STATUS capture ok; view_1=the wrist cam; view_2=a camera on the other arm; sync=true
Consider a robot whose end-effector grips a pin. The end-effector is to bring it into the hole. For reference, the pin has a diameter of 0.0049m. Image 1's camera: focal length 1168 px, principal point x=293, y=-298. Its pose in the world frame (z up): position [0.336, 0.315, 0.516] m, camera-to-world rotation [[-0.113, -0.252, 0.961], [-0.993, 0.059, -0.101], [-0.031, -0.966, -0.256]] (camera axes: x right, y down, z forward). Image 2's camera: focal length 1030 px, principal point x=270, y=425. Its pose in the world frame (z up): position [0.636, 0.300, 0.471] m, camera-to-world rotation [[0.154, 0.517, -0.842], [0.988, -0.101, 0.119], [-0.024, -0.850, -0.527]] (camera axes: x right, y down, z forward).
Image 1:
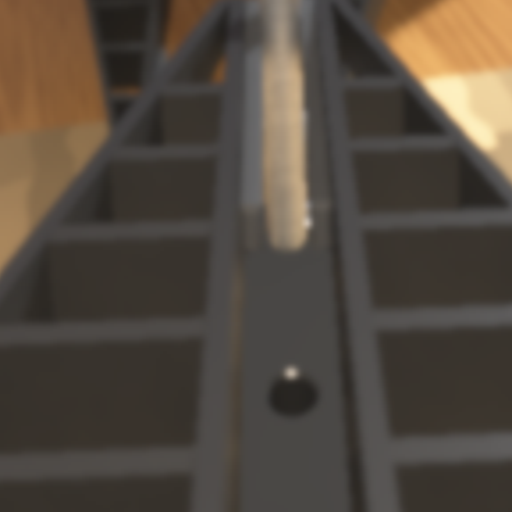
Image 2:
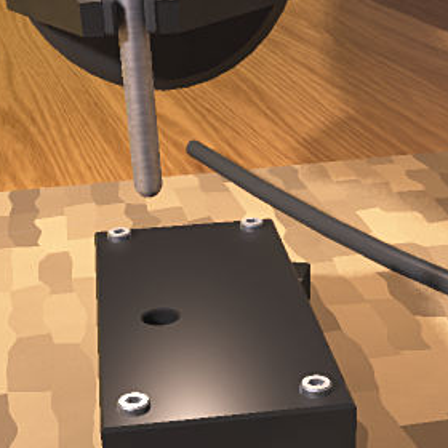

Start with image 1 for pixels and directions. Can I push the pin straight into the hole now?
Yes. It's lined up and straight, so push it straight in.
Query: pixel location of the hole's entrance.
x=292, y=393
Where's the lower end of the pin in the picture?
x=287, y=246
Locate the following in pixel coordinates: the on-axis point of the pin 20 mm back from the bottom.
x=283, y=108
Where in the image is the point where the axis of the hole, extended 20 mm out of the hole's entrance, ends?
x=287, y=265
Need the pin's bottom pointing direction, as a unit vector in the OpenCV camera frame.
[0.02, 0.97, 0.26]
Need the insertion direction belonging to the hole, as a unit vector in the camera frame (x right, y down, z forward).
[0.03, 0.97, 0.26]
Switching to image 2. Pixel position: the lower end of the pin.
x=149, y=196
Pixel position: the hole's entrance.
x=160, y=316
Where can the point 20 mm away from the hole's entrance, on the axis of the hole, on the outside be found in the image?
x=151, y=213
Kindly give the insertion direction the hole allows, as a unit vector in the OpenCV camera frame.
[0.02, 0.85, 0.53]
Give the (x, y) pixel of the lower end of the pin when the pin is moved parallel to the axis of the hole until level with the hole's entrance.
x=159, y=316
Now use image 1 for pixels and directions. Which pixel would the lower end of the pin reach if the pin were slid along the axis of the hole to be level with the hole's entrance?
x=292, y=394
